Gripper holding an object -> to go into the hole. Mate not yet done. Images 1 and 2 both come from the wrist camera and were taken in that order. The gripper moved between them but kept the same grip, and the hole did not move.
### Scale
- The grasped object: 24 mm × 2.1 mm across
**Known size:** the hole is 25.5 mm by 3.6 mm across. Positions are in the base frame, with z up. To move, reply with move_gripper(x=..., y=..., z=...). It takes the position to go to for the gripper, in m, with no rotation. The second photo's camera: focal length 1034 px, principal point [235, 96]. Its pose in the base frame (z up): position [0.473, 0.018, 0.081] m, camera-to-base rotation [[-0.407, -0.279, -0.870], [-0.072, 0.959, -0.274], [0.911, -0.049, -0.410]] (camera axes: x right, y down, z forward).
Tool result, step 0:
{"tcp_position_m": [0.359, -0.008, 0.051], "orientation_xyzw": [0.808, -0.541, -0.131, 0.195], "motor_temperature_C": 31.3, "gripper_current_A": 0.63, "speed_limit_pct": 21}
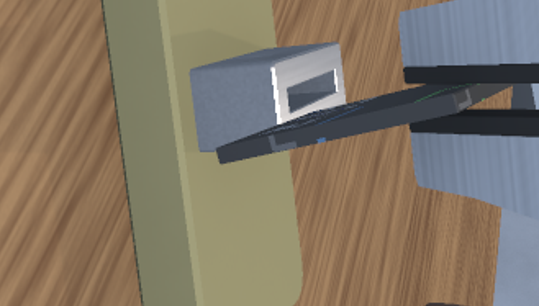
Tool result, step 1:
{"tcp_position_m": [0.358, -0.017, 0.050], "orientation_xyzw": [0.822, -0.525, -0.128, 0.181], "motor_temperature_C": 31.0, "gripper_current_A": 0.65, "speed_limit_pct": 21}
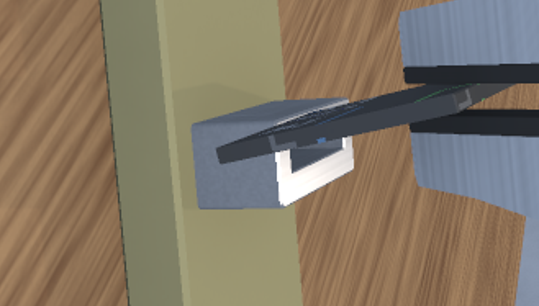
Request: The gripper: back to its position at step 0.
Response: move_gripper(x=0.359, y=-0.008, z=0.051)
